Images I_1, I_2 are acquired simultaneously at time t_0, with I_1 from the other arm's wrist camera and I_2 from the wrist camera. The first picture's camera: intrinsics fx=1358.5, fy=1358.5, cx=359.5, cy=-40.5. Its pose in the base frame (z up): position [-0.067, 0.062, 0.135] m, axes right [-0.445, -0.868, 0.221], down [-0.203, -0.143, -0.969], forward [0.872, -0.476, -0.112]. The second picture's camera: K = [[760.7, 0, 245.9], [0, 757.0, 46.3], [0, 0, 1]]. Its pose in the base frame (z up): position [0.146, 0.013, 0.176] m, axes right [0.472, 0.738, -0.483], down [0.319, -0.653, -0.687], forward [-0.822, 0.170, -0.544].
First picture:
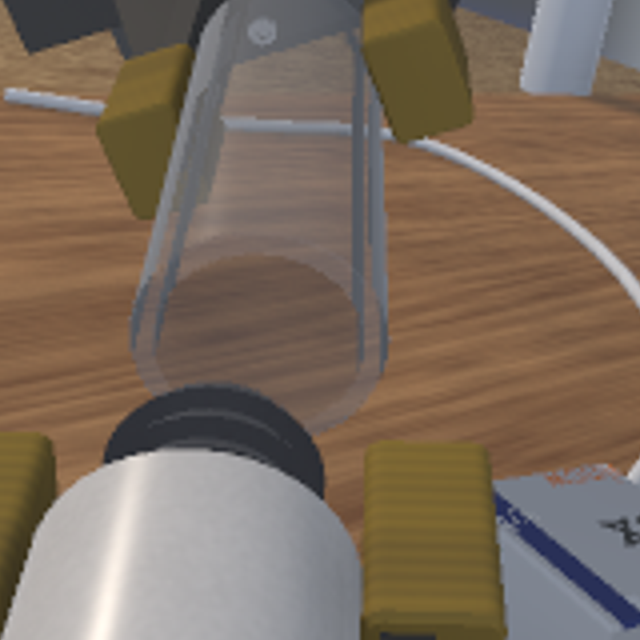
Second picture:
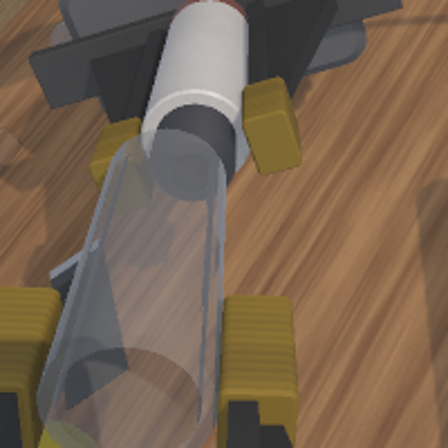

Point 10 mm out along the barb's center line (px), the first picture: x=231, y=371
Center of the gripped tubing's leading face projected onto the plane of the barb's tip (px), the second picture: x=171, y=157
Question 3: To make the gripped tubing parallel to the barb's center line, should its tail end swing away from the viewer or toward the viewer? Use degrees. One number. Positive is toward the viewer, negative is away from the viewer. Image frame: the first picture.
-0.9
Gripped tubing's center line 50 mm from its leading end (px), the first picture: x=287, y=75
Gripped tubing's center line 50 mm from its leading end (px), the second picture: x=131, y=388
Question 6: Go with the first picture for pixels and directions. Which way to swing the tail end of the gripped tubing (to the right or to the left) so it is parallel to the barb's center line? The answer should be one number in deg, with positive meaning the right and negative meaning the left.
+1.3
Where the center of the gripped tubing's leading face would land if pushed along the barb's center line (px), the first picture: x=249, y=408
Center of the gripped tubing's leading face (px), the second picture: x=167, y=180
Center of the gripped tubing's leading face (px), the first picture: x=258, y=343
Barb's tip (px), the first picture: x=218, y=451
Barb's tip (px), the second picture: x=191, y=172
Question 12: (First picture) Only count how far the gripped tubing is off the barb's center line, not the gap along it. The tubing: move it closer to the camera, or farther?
Farther
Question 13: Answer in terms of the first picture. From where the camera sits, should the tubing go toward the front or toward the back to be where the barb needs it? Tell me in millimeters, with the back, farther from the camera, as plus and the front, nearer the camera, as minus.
+5 mm
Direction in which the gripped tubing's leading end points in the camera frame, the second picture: [-0.01, -0.36, 0.93]
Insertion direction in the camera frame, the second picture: [0.01, -0.38, 0.93]
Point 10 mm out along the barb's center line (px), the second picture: x=187, y=201
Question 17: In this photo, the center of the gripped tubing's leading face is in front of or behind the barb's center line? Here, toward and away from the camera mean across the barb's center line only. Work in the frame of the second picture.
In front
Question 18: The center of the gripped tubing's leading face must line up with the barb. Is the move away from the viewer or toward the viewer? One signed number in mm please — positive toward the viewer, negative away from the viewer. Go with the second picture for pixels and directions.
-3
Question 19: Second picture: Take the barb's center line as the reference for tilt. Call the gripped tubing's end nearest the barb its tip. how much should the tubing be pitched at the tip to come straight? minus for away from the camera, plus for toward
+1.5°
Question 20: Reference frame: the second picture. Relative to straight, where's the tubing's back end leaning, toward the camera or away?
It's leaning toward the camera.
